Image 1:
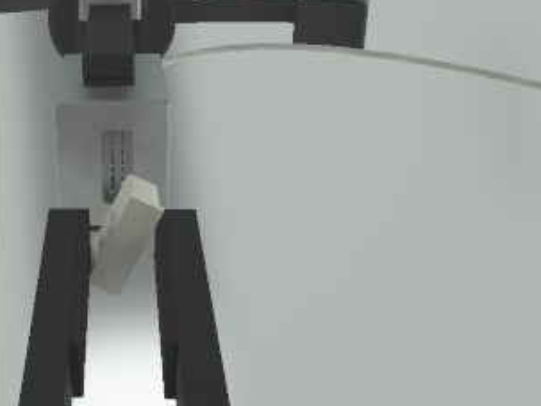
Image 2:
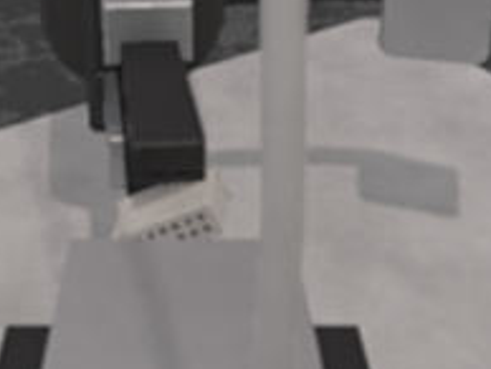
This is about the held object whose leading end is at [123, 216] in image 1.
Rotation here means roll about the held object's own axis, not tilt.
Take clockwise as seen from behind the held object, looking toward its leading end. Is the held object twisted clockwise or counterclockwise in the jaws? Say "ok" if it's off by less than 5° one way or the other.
Clockwise
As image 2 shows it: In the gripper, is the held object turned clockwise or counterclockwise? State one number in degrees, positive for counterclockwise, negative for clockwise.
26
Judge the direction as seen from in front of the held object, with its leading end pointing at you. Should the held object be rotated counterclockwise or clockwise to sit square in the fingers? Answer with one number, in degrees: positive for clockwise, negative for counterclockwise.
26
